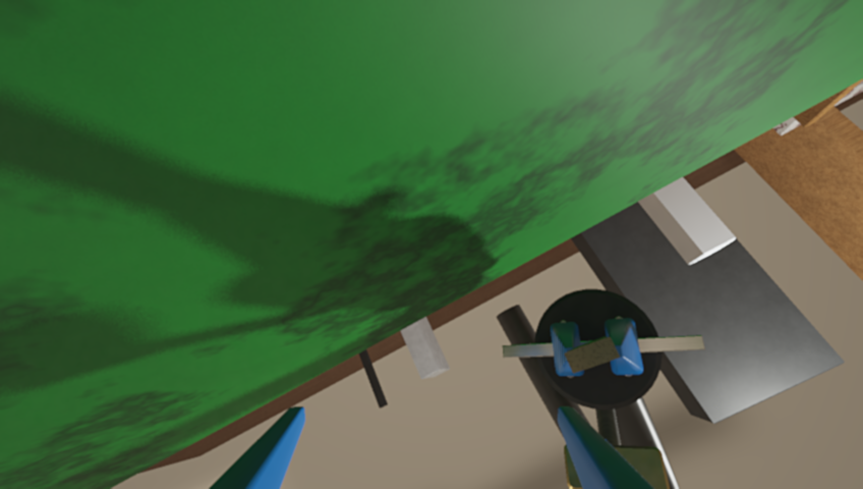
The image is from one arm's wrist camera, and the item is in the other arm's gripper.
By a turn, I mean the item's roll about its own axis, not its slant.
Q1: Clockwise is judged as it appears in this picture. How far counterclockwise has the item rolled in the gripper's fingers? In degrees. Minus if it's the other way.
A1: 17.0
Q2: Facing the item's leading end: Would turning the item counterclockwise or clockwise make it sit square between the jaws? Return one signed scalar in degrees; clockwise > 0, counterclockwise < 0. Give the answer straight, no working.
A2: 17.0
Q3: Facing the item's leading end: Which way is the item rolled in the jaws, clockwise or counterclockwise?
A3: counterclockwise
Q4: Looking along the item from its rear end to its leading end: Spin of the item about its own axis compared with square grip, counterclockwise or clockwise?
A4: clockwise
